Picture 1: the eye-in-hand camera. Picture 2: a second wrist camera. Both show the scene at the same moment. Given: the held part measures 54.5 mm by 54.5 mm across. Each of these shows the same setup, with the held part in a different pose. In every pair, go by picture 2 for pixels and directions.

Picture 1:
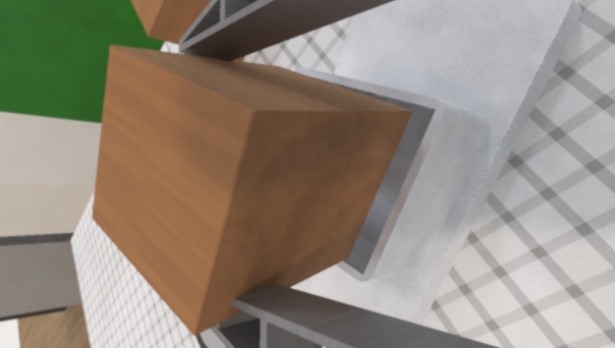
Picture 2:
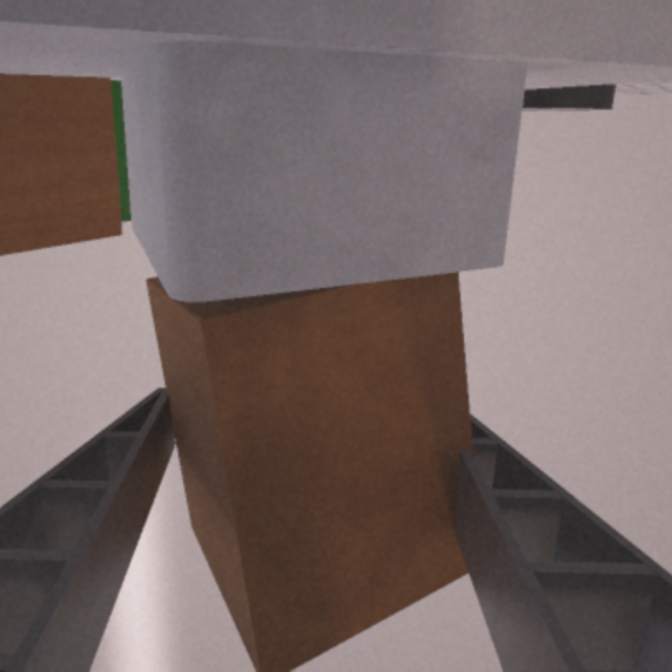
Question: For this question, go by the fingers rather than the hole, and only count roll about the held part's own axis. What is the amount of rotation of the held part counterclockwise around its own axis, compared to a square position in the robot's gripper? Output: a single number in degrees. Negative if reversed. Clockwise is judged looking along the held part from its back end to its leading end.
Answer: -26
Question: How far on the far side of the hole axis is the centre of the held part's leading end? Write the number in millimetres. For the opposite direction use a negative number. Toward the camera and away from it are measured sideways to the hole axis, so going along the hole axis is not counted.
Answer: 1.8
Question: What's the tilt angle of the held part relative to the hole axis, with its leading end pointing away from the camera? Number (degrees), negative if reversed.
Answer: 6
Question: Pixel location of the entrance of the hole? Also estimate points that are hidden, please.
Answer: (294, 242)
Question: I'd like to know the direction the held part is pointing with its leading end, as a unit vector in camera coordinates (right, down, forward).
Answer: [-0.13, -0.98, -0.17]
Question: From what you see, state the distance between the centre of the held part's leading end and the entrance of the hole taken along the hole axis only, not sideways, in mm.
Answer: 6.8

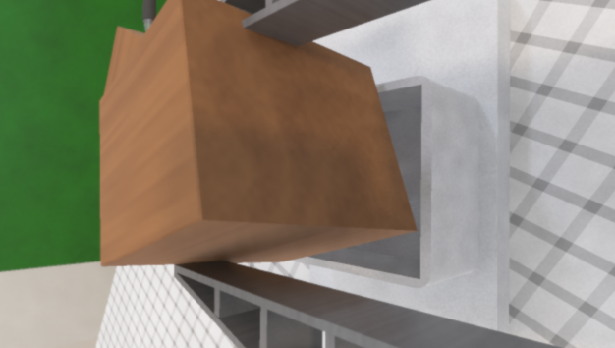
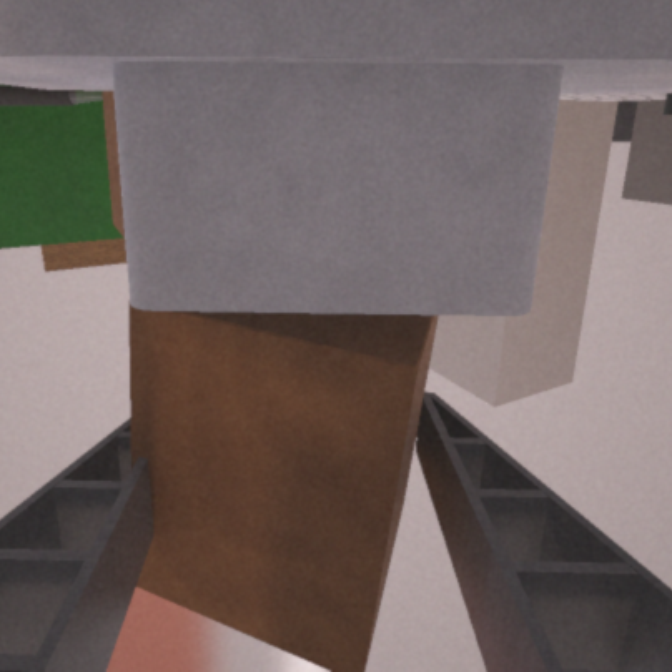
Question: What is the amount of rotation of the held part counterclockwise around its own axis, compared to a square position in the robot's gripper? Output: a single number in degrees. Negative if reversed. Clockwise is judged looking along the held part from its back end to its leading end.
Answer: 19
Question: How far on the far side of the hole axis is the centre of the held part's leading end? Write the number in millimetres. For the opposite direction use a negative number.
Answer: 1.6
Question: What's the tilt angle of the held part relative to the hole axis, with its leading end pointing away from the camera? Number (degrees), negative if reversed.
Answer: -3
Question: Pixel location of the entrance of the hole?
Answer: (323, 260)
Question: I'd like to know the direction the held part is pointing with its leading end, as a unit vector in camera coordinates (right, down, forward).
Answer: [0.08, -0.95, -0.31]
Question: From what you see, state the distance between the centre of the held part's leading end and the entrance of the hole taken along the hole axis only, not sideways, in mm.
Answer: 5.8

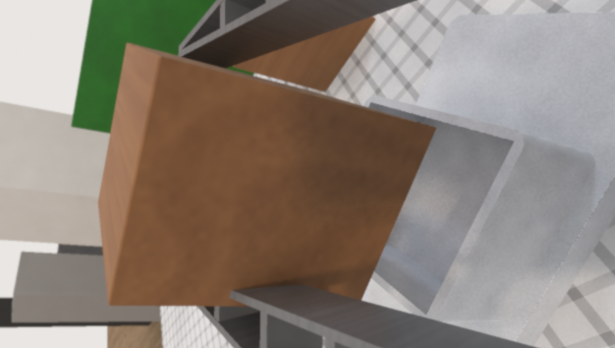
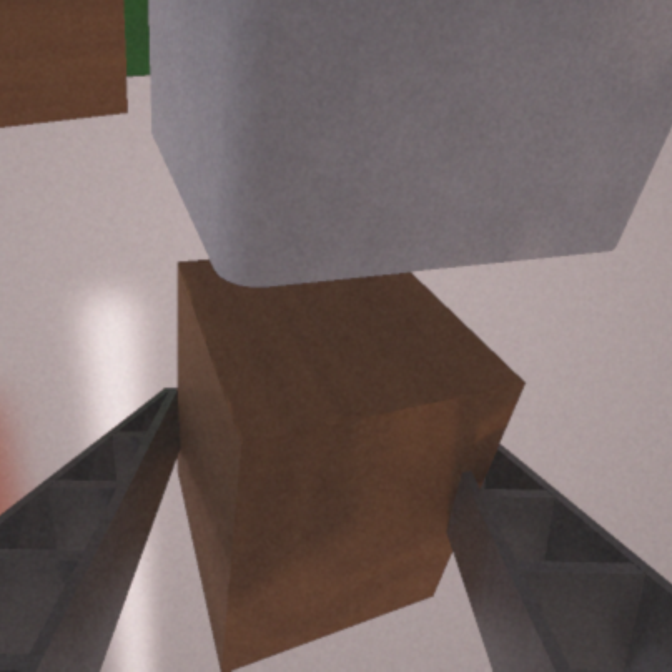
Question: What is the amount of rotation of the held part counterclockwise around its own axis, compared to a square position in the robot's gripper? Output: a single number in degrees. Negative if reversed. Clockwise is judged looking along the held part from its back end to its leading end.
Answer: -22
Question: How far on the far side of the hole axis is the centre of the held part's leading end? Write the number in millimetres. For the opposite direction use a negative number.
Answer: -1.9
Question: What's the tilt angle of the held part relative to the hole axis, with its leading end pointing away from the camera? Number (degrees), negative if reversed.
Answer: 0
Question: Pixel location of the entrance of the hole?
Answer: (353, 178)
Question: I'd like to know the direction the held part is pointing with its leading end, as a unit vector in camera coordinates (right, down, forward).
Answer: [0.11, -0.86, -0.49]
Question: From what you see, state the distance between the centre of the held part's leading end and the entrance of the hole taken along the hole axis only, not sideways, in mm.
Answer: 28.9

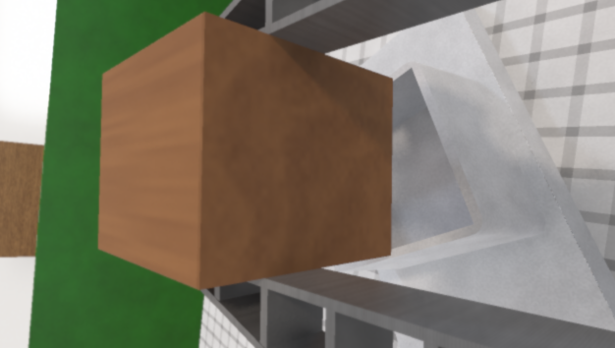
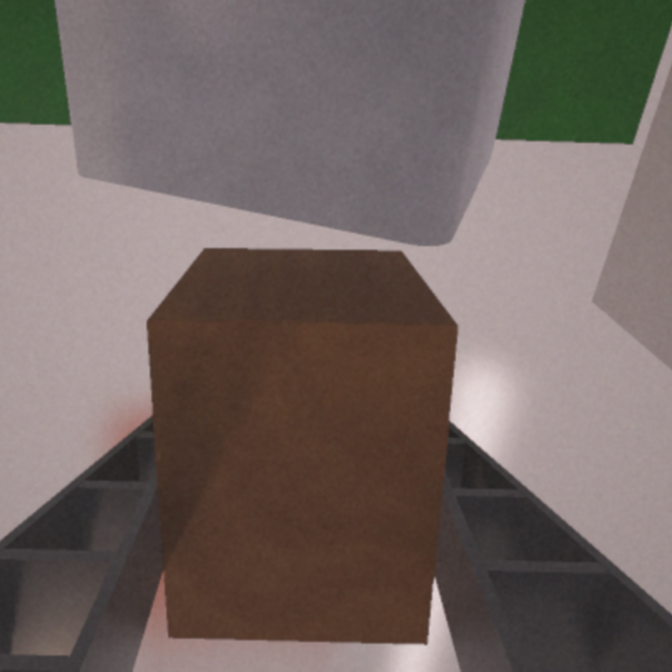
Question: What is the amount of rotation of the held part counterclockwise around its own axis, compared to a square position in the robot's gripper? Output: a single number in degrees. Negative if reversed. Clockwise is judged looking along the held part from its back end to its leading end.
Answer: 0
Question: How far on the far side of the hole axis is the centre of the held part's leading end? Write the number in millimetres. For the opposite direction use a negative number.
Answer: 0.2
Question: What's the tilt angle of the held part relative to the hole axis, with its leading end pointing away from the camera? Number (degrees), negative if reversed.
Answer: 10
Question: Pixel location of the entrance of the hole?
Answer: (310, 161)
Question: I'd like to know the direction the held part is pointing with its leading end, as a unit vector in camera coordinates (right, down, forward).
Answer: [0.01, -0.97, -0.26]
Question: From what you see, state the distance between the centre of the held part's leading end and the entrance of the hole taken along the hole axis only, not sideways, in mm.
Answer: 26.4
